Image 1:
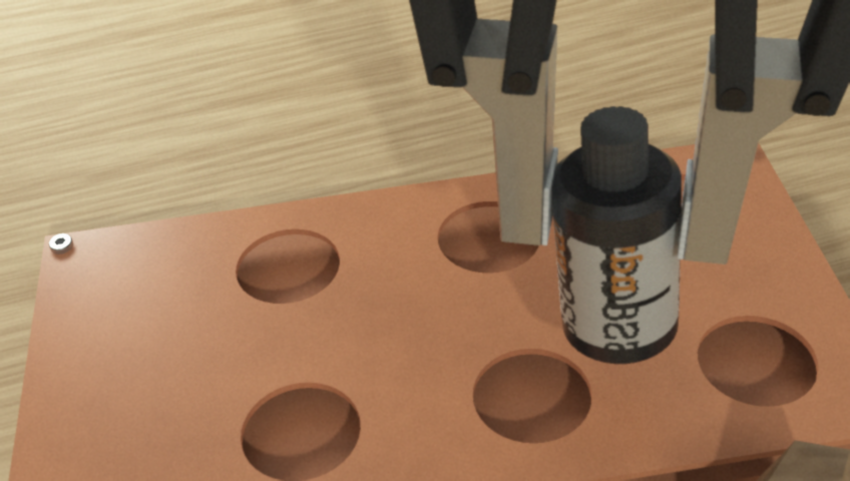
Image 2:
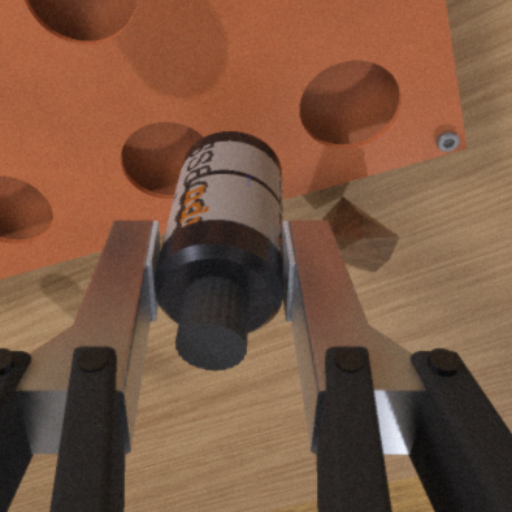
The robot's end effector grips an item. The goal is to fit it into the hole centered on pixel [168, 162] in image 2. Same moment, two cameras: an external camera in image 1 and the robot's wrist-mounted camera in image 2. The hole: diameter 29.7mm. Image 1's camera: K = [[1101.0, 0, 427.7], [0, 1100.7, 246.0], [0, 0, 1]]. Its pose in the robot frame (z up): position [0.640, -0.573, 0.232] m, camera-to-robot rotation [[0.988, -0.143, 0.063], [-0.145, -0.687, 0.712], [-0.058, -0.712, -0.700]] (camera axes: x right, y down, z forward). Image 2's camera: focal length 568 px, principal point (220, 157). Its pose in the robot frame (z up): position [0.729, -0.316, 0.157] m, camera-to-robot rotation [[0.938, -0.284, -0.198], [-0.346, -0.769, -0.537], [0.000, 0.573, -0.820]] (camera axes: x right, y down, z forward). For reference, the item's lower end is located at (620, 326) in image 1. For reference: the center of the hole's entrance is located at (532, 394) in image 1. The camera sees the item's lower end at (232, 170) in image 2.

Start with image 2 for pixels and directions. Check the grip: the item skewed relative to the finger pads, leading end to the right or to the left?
Right
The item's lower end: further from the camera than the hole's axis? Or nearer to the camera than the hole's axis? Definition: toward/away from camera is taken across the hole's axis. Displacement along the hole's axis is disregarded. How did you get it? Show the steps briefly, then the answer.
Image 2: leading end at (232, 170), hole at (168, 162)
Image 1: leading end at (620, 326), hole at (532, 394)
Let g be the gap along the axis, d the offset away from image 2's camera, and s the offset to the right in image 2
s ≈ 19.1 mm
In image 2 it looks -0.2 mm out along the axis: 0.59 g + 0.81 d - 0.07 s = -0.2
In image 1 it looks 16.6 mm out along the axis: 0.61 g - 0.77 d - 0.16 s = 16.6
Solving: g = 17.7 mm, d = -11.5 mm
So: Nearer
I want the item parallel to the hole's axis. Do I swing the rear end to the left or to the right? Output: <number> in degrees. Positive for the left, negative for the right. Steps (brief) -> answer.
Leading end at (232, 170)
50 mm back along its center line: (215, 308)
If it were straight, that would be at (236, 313)
The difference has a component of 21.2 px to the left
At about 4.86 px/mm, that's 21.2 / 4.86 = 4.4 mm
Its rear end leans asin(4.4 / 50) = 5° that way, so its leading end points to the right
So: -5
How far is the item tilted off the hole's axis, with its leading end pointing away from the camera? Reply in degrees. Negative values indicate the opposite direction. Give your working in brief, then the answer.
If it were straight, the item would be seen about 36° from end-on
It's seen about 35° from end-on
Its rear end leans 36 - 35 = 1° nearer to the camera, so its leading end points further from the camera
So: 1
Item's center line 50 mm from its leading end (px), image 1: (615, 163)
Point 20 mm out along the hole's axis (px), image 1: (532, 342)
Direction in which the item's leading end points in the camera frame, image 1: [0.14, 0.74, 0.66]
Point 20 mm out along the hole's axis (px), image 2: (162, 203)
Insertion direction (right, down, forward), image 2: [0.00, -0.57, 0.82]
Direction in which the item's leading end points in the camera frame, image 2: [0.09, -0.55, 0.83]
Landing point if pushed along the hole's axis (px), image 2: (231, 135)
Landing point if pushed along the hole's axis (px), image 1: (615, 373)
